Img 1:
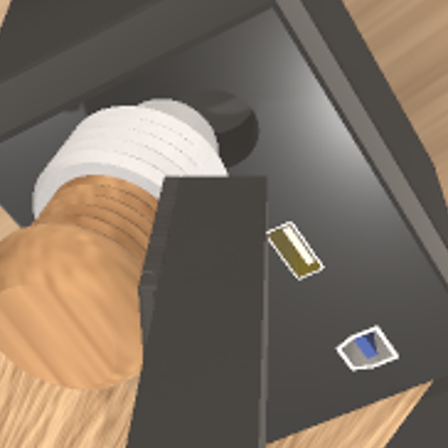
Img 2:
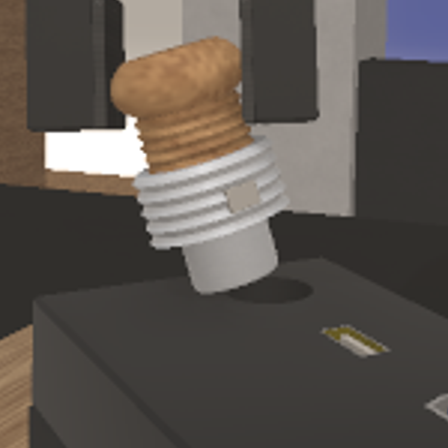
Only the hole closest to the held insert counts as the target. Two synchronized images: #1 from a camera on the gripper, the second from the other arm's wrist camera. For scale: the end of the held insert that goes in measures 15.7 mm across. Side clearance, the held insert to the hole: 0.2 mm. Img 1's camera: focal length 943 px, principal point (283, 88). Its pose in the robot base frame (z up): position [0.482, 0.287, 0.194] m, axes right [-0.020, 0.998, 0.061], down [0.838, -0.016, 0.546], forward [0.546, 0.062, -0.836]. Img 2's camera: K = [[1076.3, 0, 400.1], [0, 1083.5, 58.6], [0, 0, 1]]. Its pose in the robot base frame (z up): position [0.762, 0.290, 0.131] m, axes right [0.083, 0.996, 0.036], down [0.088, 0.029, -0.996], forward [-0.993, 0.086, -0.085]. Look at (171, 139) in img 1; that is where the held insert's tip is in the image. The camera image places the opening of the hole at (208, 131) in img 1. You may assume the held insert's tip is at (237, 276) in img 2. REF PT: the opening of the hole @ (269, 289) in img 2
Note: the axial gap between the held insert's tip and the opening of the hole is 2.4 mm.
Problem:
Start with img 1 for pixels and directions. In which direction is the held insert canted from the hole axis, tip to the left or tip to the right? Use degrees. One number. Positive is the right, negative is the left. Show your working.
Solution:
Tip at (171, 139)
30 mm back along its center line: (93, 268)
If it were straight, that would be at (162, 276)
The difference has a component of 70.2 px to the left
At about 7.77 px/mm, that's 70.2 / 7.77 = 9.0 mm
Its tail end leans asin(9.0 / 30) = 17° that way, so its tip points to the right
Answer: 17
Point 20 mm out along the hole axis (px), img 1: (208, 214)
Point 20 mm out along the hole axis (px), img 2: (271, 180)
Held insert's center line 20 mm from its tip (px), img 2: (205, 170)
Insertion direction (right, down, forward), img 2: [-0.04, 1.00, 0.08]
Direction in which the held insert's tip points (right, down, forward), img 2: [0.27, 0.96, 0.10]
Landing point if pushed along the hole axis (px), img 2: (236, 289)
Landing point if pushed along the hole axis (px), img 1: (172, 130)
